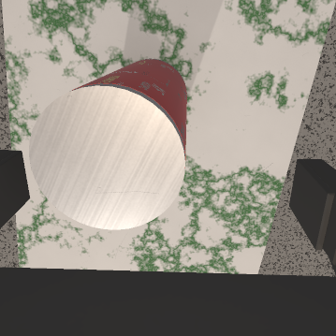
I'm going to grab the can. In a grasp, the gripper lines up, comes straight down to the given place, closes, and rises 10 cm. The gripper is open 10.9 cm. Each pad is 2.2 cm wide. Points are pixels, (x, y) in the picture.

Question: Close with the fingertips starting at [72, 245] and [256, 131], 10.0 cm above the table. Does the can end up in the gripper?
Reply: No
